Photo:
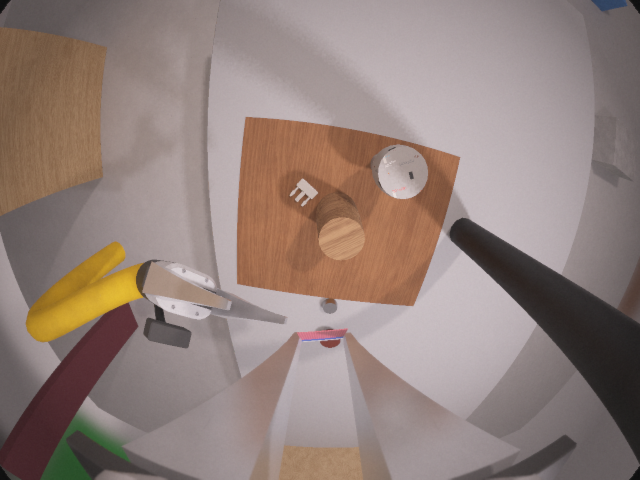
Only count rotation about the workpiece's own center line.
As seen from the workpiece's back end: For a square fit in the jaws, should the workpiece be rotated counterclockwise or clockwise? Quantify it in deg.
Clockwise, 5°
